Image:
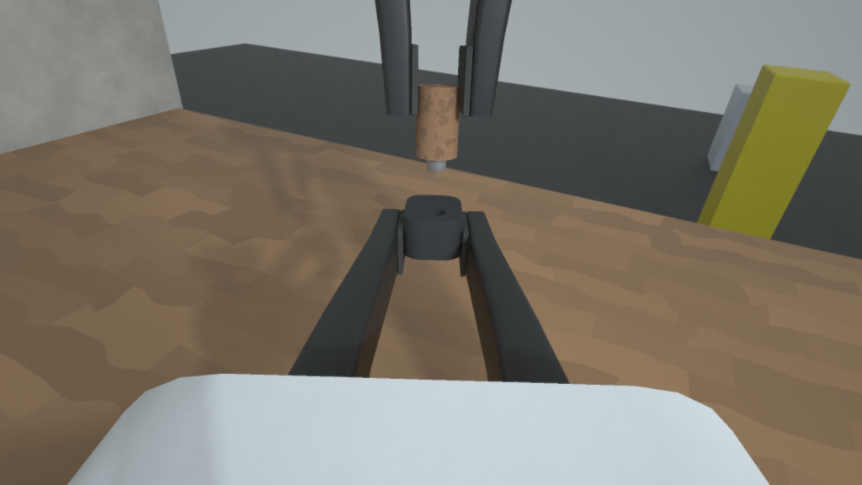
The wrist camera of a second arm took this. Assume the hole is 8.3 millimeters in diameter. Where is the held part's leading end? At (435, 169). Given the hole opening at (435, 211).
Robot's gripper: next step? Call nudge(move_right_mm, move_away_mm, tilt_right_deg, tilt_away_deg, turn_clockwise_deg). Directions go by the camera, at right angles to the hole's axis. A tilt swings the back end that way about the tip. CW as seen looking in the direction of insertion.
nudge(0.3, -0.1, 0, 0, 0)
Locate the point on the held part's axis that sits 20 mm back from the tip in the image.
(437, 114)
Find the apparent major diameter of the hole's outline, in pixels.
21
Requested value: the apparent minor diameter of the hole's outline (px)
7
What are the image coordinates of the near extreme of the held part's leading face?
(435, 171)
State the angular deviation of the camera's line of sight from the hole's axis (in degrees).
71
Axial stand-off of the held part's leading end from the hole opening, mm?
16.9 mm
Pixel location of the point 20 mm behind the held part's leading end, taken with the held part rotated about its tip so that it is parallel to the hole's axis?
(437, 114)
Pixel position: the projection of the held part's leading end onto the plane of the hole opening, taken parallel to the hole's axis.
(434, 211)
